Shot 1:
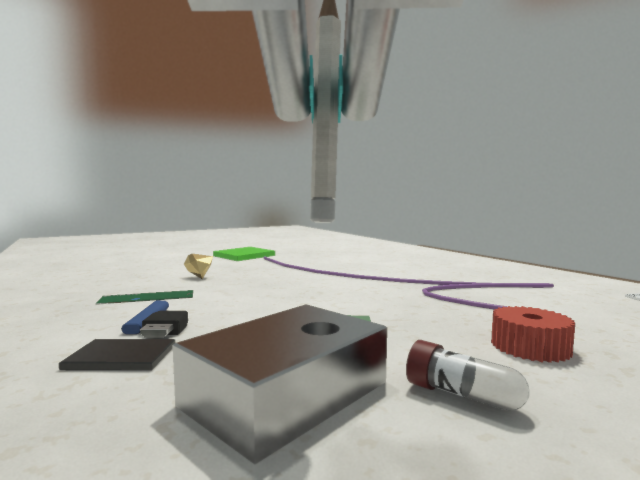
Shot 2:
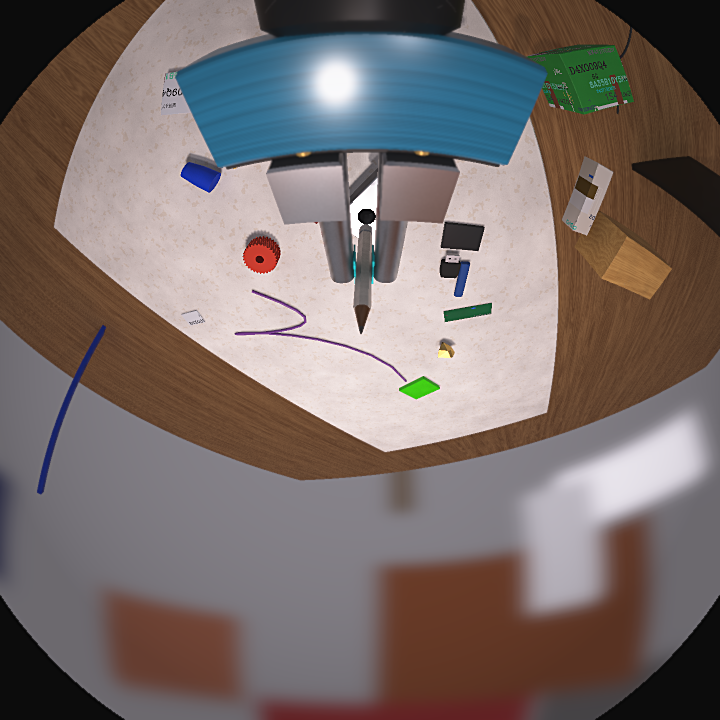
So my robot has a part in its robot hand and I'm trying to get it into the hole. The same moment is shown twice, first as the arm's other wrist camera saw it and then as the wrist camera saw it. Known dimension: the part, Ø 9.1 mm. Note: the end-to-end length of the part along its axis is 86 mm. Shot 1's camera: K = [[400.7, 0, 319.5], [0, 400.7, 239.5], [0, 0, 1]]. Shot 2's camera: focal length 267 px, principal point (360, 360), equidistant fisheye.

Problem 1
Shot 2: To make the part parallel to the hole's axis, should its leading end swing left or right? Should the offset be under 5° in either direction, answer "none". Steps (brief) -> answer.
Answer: Leading end at (365, 228)
50 mm back along its center line: (363, 278)
If it were straight, that would be at (366, 270)
The difference has a component of 2.6 px left
At about 1.87 px/mm, that's 2.6 / 1.87 = 1.4 mm
Its back end leans asin(1.4 / 50) = 2° that way, so its leading end points right
=> none
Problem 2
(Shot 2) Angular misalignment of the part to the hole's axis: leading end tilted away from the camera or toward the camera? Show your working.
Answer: Leading end at (365, 228)
50 mm back along its center line: (363, 278)
If it were straight, that would be at (366, 270)
The difference has a component of 8.9 px away from the camera
At about 1.49 px/mm, that's 8.9 / 1.49 = 6.0 mm
Its back end leans asin(6.0 / 50) = 7° that way, so its leading end points toward the camera
=> Toward
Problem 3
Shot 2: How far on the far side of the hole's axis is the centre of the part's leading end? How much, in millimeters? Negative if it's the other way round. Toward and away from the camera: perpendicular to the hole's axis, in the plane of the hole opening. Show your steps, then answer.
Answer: Shot 2: leading end at (365, 228), hole at (366, 216)
Shot 1: leading end at (322, 222), hole at (320, 328)
Let g be the gap along the axis, d the offset away from shot 2's camera, and s the offset to the right in shot 2
s ≈ -0.7 mm
In shot 2 it looks 8.6 mm out along the axis: 0.4 g + 0.92 d = 8.6
In shot 1 it looks 37.3 mm out along the axis: 0.94 g + 0.34 d = 37.3
Solving: g = 43.1 mm, d = -9.4 mm
=> -9.4
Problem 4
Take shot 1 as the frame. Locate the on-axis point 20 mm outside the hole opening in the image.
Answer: (320, 278)
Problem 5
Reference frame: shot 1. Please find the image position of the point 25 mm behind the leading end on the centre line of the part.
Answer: (324, 152)
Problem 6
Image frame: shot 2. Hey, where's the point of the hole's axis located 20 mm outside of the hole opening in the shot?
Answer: (366, 226)
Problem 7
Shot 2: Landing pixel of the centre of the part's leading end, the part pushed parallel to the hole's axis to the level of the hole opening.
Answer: (365, 206)
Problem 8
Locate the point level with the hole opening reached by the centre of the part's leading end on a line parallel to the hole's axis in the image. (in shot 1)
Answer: (321, 336)
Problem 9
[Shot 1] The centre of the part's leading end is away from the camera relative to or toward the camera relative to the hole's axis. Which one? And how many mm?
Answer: 9.3 mm toward
